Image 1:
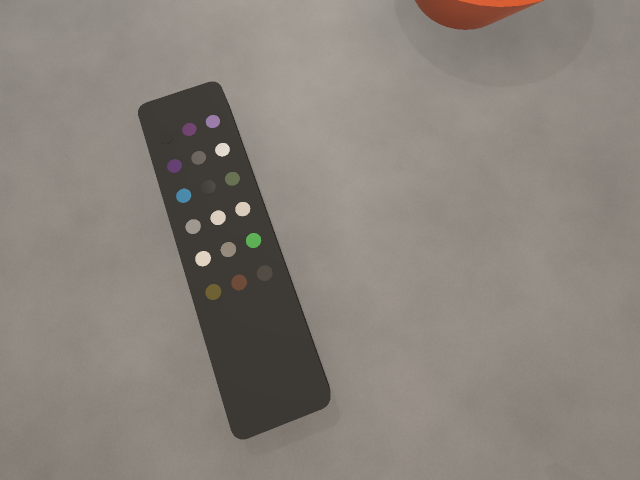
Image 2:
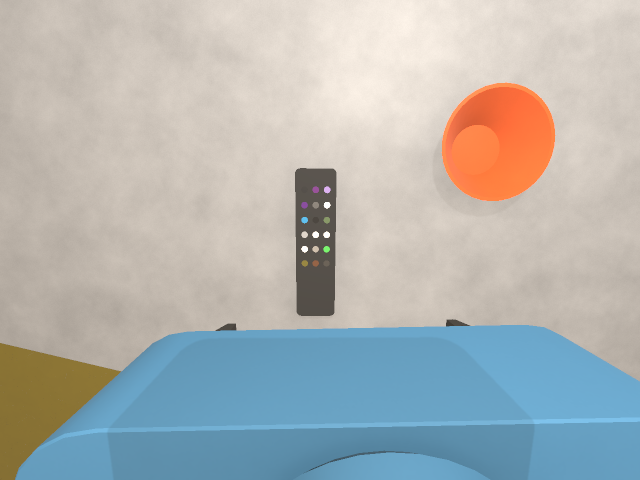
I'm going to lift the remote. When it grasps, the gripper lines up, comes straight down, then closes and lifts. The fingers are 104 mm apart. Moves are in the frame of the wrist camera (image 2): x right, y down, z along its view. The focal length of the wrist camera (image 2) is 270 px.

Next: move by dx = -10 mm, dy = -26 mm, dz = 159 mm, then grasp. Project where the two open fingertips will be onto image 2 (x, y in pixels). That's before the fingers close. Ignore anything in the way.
(272, 256) and (368, 254)

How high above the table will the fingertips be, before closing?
22 mm

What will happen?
The fingers miss it, and close on air.

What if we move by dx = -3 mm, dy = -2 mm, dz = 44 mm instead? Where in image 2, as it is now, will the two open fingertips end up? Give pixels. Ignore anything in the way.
(252, 303) and (411, 300)

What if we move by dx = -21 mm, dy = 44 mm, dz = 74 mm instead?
(239, 355) and (374, 352)

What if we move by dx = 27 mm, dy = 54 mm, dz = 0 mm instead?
(290, 438) and (500, 434)

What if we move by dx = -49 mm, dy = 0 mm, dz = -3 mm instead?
(133, 331) and (348, 327)
